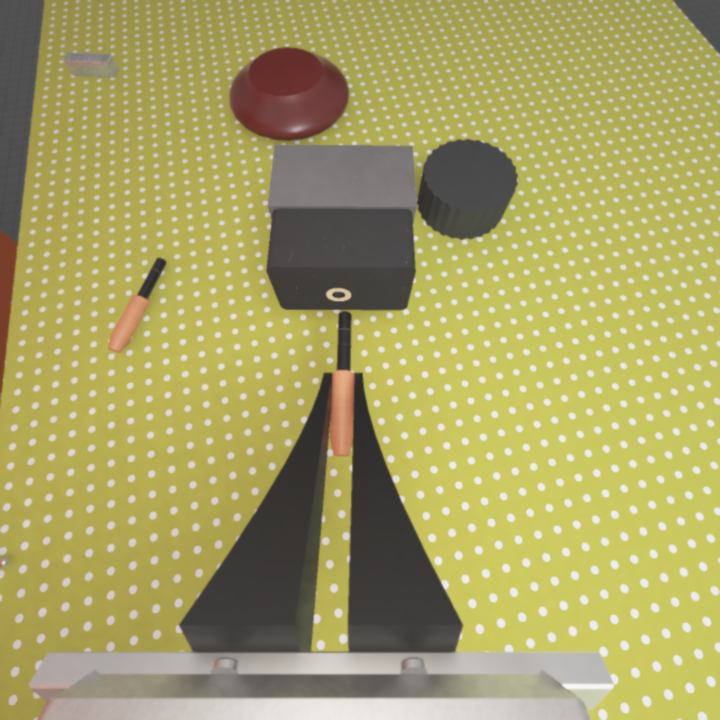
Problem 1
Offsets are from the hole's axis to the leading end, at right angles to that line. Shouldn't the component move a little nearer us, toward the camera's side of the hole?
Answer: No
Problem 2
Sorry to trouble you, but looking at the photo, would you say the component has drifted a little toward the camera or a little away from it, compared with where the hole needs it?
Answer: toward
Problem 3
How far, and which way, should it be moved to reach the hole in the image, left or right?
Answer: 3.2 mm left
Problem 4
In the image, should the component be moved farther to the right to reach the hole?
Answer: No
